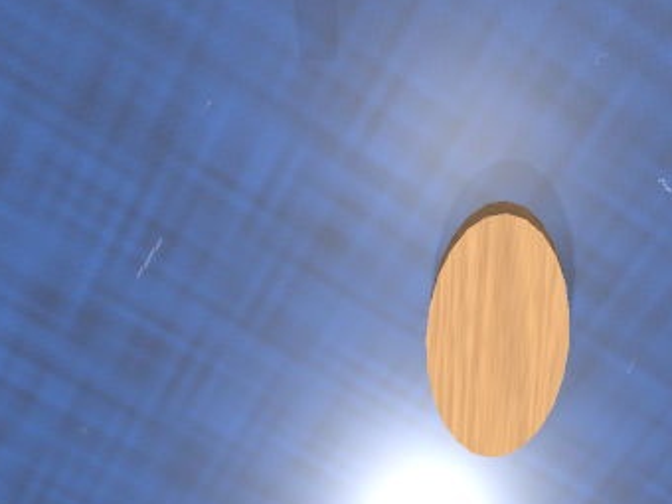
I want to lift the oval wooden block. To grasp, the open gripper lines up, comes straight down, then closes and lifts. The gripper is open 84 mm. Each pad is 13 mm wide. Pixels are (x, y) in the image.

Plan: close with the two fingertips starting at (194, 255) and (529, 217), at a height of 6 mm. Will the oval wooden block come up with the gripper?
No
